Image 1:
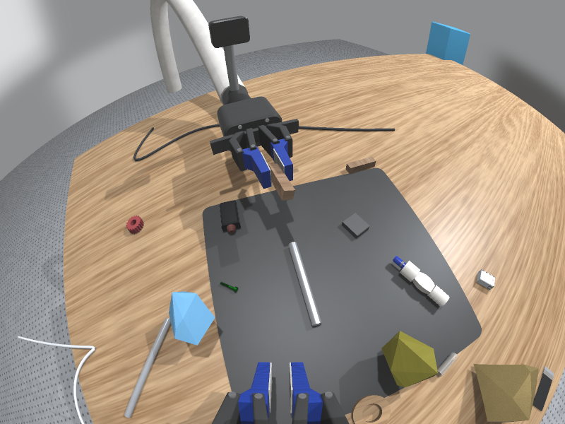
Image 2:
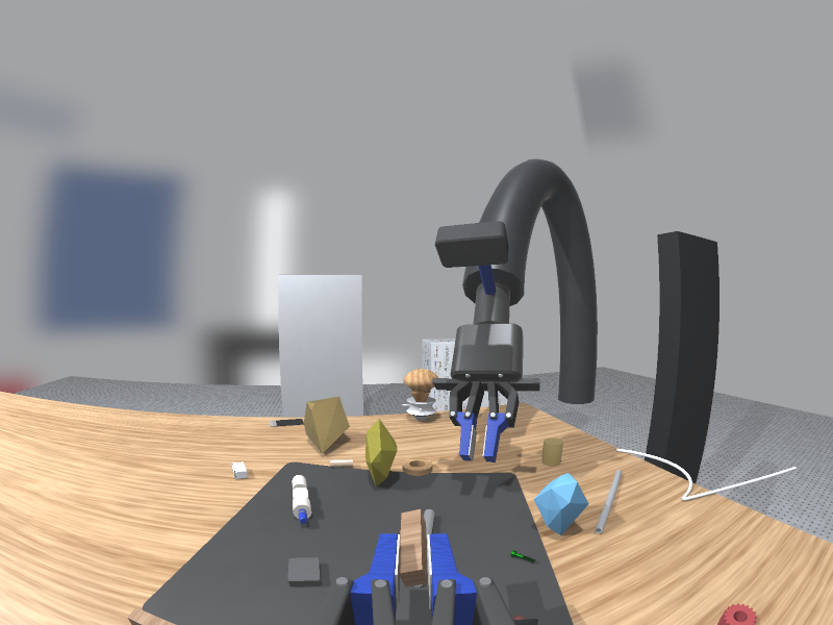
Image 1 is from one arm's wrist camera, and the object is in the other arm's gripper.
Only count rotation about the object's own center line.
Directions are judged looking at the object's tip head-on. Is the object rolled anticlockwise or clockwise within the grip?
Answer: Clockwise
